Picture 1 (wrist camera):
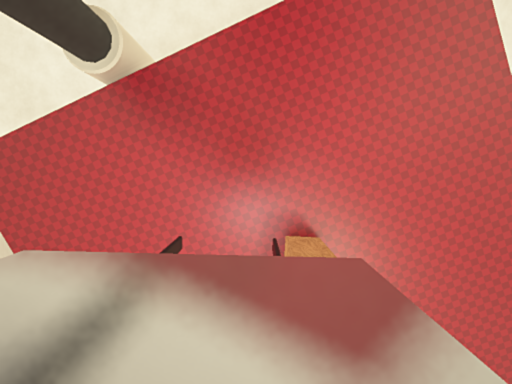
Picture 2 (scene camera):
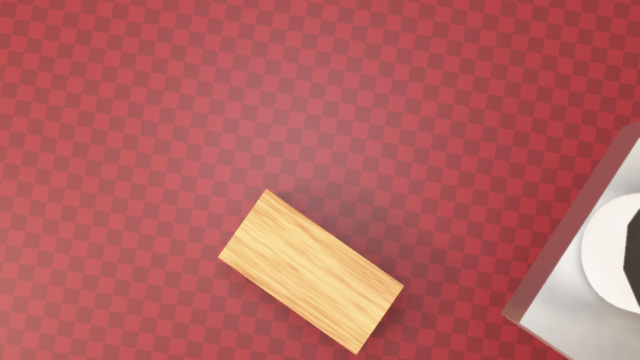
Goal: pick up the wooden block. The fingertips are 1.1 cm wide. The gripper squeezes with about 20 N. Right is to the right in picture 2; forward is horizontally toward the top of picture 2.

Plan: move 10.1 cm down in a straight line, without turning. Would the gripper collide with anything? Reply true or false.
false
